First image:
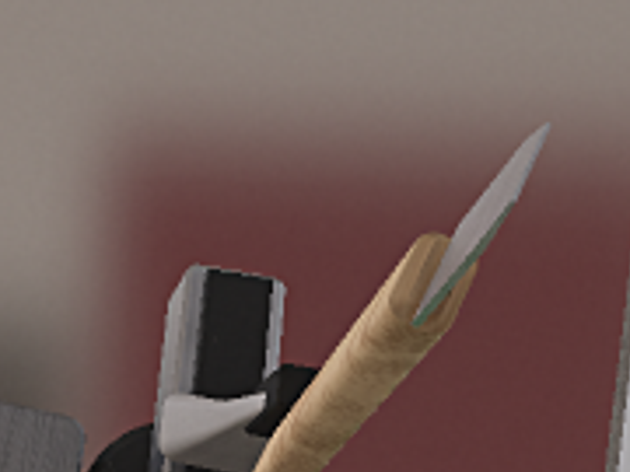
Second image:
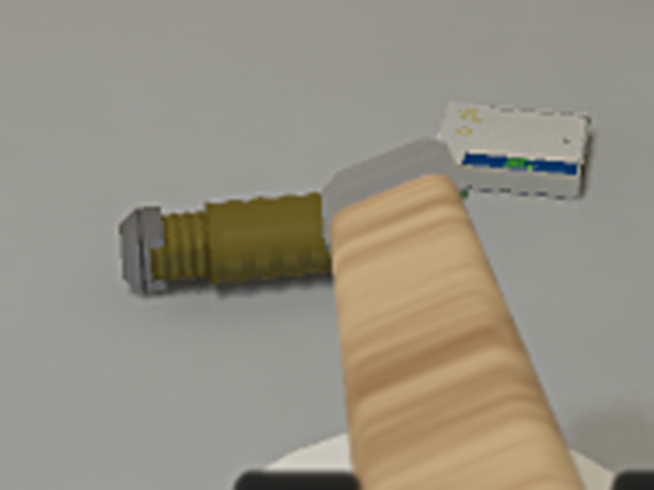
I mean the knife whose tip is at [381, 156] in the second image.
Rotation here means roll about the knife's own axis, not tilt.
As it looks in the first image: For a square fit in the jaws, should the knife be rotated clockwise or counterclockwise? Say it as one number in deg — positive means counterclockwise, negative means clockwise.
21
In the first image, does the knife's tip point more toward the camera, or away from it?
Toward
